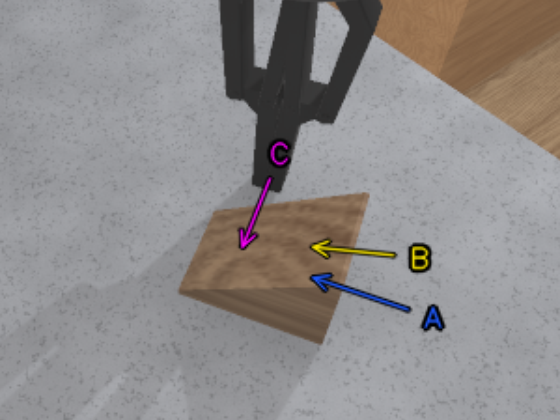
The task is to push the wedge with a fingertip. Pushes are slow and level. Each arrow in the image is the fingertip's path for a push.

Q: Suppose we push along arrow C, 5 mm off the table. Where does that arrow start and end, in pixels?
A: From [270, 178] to [242, 246]

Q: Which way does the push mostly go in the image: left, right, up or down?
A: down

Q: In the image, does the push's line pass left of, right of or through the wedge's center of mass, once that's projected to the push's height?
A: Left of it

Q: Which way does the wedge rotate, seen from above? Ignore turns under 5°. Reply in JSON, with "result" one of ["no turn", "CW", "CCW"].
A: {"result": "CCW"}
